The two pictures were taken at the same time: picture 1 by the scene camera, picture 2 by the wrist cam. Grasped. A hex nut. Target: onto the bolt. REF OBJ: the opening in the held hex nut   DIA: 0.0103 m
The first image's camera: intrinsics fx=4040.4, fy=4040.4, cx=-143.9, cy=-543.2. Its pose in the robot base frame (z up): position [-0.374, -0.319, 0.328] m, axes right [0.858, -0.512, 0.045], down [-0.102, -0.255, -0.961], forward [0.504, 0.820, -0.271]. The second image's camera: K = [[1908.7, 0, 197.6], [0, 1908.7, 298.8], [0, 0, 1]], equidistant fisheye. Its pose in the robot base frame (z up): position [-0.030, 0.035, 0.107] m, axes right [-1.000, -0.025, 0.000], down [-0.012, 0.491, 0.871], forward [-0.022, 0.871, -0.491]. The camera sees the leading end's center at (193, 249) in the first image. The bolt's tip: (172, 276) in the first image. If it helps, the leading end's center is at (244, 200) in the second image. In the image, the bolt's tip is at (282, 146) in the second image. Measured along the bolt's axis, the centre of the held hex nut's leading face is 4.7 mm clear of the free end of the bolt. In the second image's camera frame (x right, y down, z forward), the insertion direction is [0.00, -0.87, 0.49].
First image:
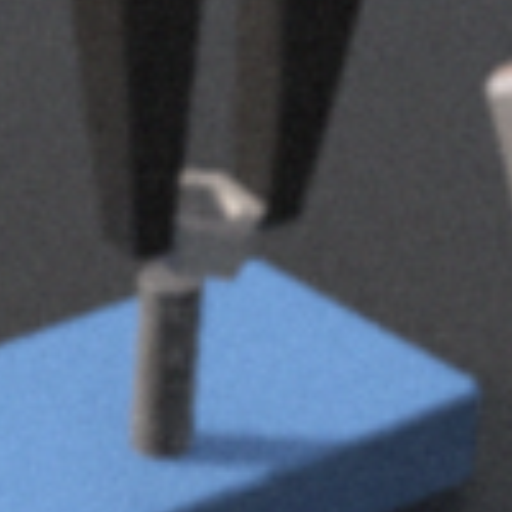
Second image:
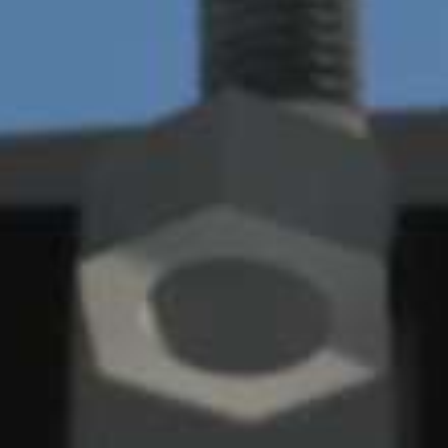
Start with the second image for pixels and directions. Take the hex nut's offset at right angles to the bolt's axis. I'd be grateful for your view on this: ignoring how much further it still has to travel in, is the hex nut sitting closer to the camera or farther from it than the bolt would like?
closer
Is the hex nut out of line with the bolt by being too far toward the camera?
Yes
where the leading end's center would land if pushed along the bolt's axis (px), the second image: (243, 130)
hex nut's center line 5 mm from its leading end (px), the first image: (200, 221)
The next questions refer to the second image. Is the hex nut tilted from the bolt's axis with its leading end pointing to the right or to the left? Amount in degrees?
3 degrees right
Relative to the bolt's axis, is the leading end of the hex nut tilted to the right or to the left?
right
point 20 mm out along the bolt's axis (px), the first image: (181, 156)
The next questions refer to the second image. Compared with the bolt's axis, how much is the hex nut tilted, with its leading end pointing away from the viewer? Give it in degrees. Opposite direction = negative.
+9
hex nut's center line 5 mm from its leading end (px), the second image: (240, 269)
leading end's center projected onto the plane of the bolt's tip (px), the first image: (191, 277)
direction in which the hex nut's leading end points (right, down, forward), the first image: [-0.18, 0.91, 0.36]
